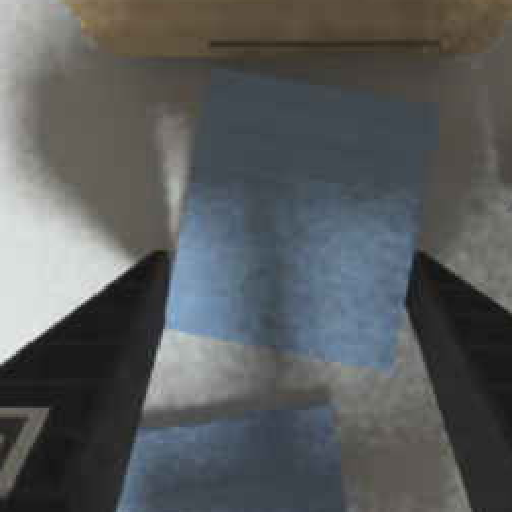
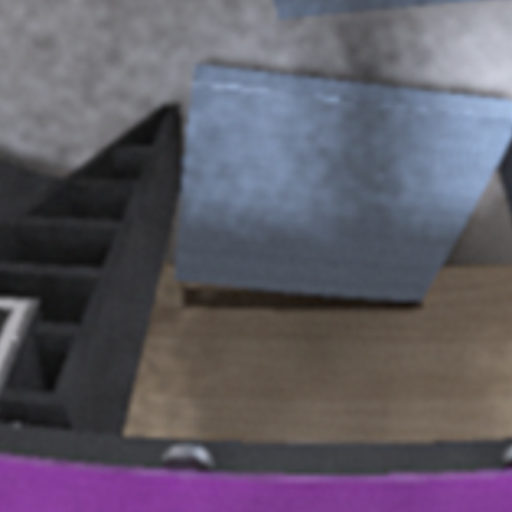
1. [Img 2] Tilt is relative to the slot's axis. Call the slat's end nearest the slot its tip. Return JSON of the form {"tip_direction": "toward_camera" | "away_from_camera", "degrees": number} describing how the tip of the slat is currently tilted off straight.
{"tip_direction": "toward_camera", "degrees": 7}
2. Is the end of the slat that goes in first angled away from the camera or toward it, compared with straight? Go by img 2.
toward
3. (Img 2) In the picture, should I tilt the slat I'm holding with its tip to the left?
No
